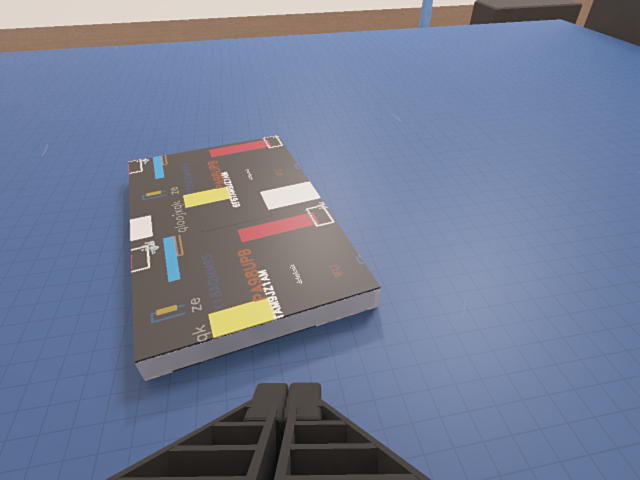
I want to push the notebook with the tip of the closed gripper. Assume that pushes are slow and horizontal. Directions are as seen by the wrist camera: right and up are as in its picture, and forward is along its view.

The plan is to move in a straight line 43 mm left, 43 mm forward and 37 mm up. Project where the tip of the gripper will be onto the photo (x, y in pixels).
(195, 279)

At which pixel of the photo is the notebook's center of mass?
(231, 221)

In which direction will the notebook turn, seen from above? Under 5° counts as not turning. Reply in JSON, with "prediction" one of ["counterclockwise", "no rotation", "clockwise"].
{"prediction": "clockwise"}
